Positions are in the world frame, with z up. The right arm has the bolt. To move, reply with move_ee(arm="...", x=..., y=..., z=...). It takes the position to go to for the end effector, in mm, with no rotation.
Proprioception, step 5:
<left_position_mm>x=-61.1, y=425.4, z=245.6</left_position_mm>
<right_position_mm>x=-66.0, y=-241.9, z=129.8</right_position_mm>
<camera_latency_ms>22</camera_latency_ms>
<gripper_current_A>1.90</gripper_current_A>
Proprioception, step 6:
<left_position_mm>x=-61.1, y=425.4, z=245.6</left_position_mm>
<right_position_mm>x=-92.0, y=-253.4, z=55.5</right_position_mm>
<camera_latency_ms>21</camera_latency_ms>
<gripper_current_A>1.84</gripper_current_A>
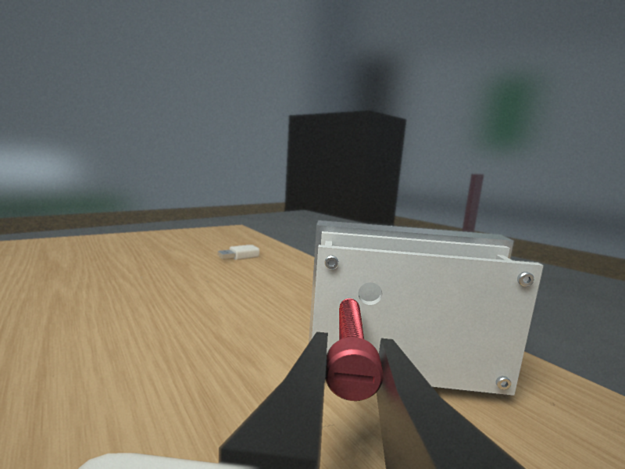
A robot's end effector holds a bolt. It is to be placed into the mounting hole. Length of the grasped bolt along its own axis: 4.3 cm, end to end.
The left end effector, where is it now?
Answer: x=-61.1, y=425.4, z=245.6
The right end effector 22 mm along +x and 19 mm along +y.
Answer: move_ee(arm="right", x=-70.0, y=-234.4, z=55.5)
